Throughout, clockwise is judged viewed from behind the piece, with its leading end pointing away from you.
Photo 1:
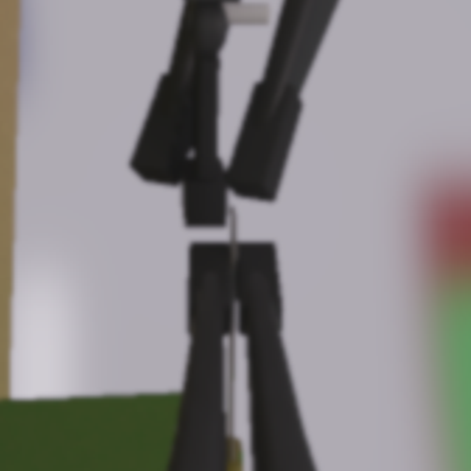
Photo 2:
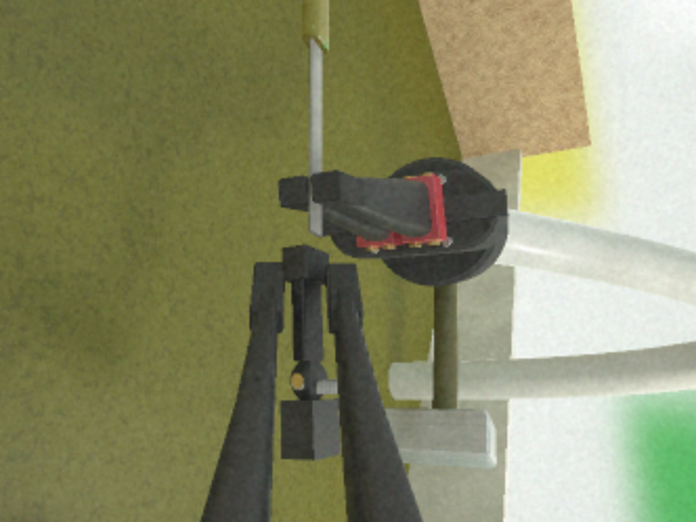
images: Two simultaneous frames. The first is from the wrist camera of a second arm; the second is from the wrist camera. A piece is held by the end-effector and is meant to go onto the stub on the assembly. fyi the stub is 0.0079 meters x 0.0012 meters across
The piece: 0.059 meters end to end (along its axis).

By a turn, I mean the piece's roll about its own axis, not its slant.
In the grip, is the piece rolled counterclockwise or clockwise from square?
Counterclockwise
